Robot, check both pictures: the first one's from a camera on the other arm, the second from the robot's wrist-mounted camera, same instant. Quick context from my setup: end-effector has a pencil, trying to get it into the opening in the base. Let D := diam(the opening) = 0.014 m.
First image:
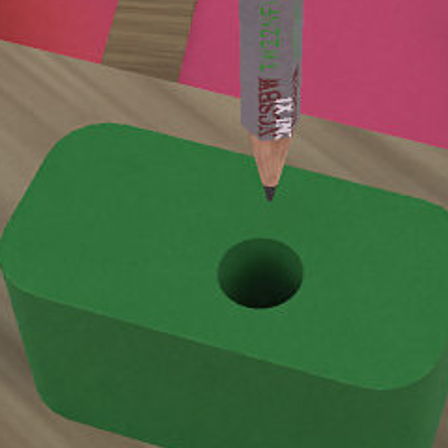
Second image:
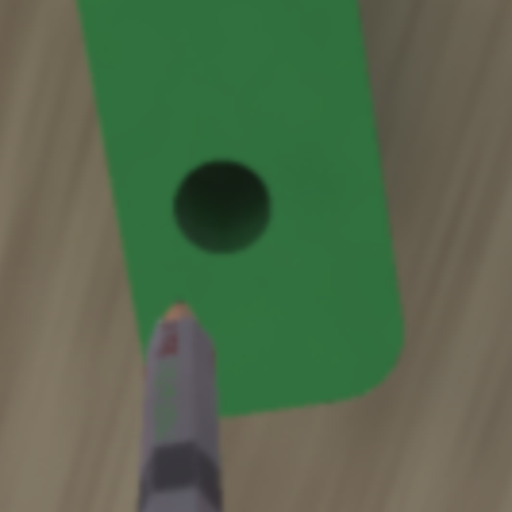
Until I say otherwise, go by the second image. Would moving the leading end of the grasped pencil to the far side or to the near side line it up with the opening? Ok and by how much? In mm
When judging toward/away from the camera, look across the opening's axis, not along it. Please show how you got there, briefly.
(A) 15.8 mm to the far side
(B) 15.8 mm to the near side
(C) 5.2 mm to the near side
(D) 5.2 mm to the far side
The second image: leading end at [180, 301], opening at [222, 207]
The first image: leading end at [269, 199], opening at [260, 272]
Let g be the gap along the axis, d the offset away from the second image's camera, and s the offset to the right in the second image
s ≈ -4.3 mm
In the second image it looks 12.3 mm out along the axis: 0.27 g + 0.96 d + 0.03 s = 12.3
In the first image it looks 10.4 mm out along the axis: 0.57 g - 0.48 d + 0.66 s = 10.4
Solving: g = 27.6 mm, d = 5.2 mm
Answer: C
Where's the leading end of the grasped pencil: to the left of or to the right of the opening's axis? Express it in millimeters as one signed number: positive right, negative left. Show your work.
Leading end at [180, 301], opening at [222, 207]
Gap along the axis ≈ 27.4 mm
Pushed straight in, it lands at [188, 239]
Its miss has a component of 30.0 px left
Scale that way ≈ 7.05 px/mm
Offset = 30.0 / 7.05 = 4.3 mm
Answer: -4.3
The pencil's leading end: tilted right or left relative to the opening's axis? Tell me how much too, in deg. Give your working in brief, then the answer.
Leading end at [180, 301]
50 mm back along its center line: [179, 468]
If it were straight, that would be at [156, 468]
The difference has a component of 22.8 px right
At about 10.31 px/mm, that's 22.8 / 10.31 = 2.2 mm
Its back end leans asin(2.2 / 50) = 3° that way, so its leading end points left
Answer: Left, 3°
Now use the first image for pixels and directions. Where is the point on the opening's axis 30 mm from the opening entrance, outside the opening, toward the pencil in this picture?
[255, 153]
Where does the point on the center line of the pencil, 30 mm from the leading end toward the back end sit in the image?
[271, 45]
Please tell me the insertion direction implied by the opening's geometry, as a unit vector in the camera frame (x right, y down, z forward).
[-0.01, 0.62, 0.79]
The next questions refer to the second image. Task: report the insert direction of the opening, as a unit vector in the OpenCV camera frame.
[0.04, -0.26, 0.96]
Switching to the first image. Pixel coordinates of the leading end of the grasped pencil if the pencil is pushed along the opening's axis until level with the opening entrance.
[272, 306]
